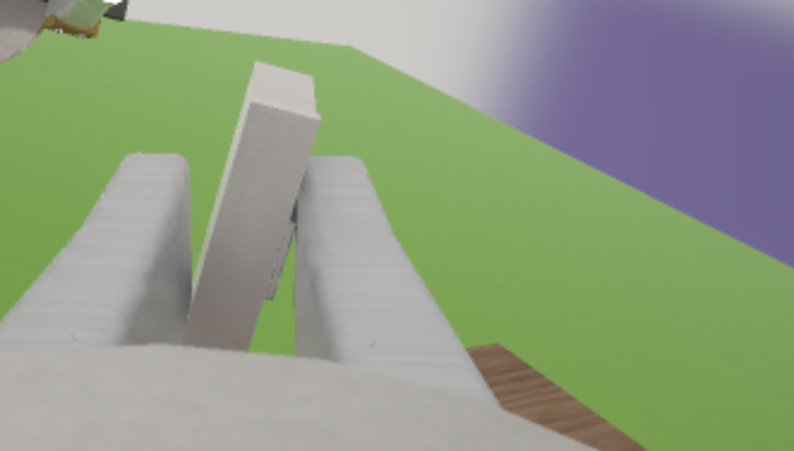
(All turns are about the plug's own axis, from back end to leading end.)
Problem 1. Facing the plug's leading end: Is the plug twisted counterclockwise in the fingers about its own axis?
Yes

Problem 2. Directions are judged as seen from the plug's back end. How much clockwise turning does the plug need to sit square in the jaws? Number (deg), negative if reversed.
-15
